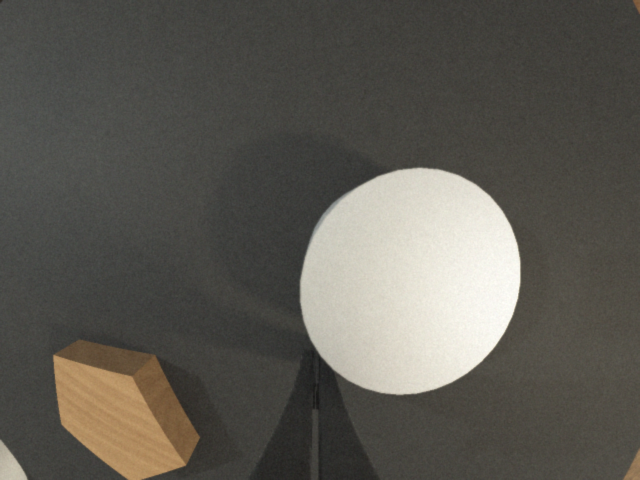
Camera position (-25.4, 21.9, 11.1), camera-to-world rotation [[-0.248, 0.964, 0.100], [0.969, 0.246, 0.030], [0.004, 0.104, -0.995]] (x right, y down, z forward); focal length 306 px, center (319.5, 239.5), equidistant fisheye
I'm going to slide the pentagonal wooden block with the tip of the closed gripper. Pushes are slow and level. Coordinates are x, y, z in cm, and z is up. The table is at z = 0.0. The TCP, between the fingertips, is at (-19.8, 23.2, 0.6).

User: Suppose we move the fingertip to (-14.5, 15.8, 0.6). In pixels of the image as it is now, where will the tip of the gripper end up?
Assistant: (140, 405)

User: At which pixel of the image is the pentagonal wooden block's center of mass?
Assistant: (118, 414)

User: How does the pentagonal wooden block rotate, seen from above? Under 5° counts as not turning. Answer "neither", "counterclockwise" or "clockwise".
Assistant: neither
